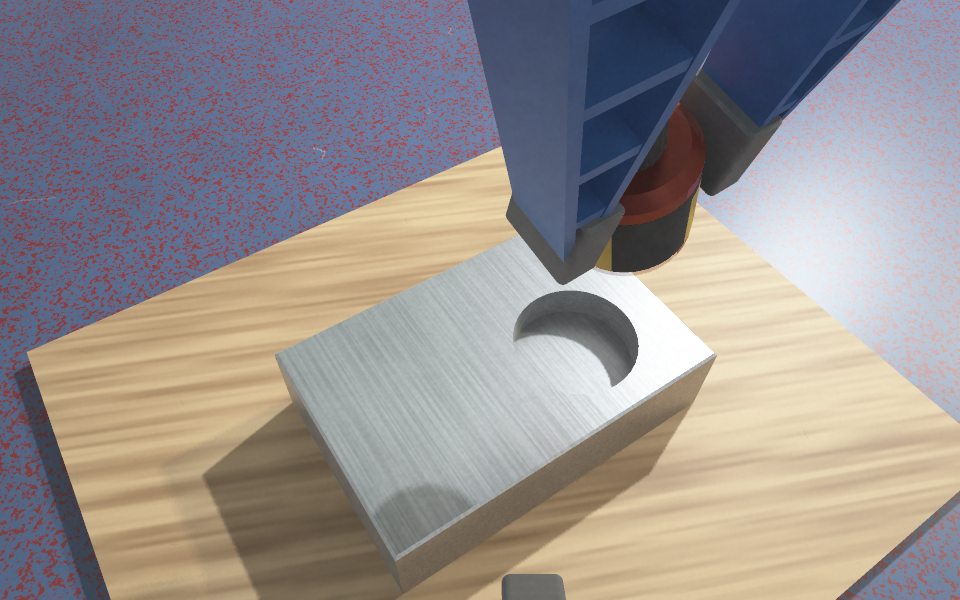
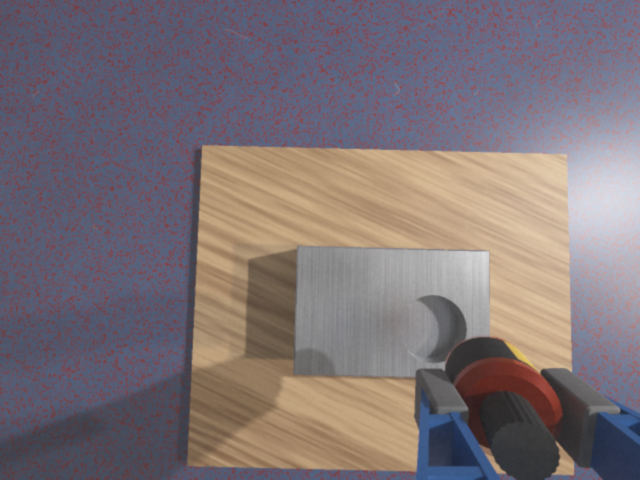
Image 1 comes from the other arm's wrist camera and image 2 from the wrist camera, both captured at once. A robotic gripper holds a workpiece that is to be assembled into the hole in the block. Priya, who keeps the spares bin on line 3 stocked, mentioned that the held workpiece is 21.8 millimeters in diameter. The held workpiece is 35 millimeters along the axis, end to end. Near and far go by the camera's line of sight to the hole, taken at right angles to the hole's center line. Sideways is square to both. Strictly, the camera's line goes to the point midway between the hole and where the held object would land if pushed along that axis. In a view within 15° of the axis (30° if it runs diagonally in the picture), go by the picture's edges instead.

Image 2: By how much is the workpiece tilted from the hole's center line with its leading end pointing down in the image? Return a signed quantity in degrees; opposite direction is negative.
-13
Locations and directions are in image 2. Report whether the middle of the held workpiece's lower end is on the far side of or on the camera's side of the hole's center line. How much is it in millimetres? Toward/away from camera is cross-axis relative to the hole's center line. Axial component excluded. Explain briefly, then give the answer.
Image 2: leading end at (485, 371), hole at (433, 328)
Image 1: leading end at (624, 223), hole at (575, 339)
Let g be the gap along the axis, d the offset away from image 2's camera, and s the offset downward in image 2
s ≈ 3.1 mm
In image 2 it looks 17.1 mm out along the axis: 0.37 g + 0.93 d - 0.03 s = 17.1
In image 1 it looks 21.0 mm out along the axis: 0.58 g + 0.25 d - 0.77 s = 21.0
Solving: g = 39.1 mm, d = 3.0 mm
Final answer: 3.0 mm to the far side
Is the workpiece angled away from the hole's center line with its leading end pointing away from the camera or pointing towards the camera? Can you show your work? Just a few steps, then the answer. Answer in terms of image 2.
Leading end at (485, 371)
30 mm back along its center line: (516, 434)
If it were straight, that would be at (564, 423)
The difference has a component of 31.5 px towards the camera
At about 5.34 px/mm, that's 31.5 / 5.34 = 5.9 mm
Its tail end leans asin(5.9 / 30) = 11° that way, so its leading end points away from the camera
Final answer: away
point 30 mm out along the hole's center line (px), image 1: (595, 245)
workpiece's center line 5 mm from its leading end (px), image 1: (624, 208)
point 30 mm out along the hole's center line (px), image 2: (466, 348)
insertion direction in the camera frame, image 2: [0.00, 0.06, 1.00]
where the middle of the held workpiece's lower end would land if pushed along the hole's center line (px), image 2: (435, 339)
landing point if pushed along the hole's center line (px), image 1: (591, 350)
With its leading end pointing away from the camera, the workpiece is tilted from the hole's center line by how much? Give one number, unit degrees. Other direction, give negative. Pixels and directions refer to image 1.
16
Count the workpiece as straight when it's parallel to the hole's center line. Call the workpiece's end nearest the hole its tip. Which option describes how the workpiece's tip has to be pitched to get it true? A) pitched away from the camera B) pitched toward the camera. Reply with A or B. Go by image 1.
B
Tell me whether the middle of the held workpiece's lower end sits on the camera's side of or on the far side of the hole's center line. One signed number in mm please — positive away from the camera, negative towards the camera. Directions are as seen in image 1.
-1.9
